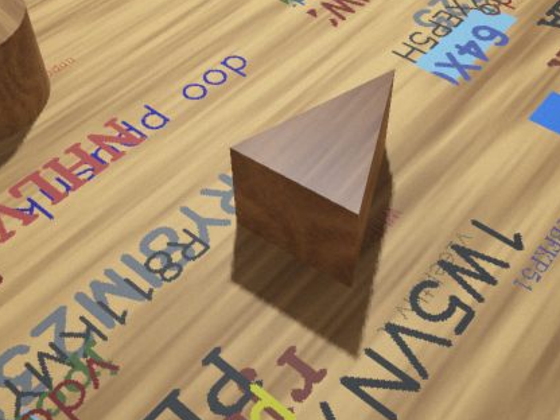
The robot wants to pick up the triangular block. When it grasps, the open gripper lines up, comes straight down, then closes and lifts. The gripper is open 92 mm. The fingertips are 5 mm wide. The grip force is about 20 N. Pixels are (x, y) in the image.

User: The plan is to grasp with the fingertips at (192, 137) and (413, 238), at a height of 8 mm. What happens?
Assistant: It's held firmly, and lifts cleanly.
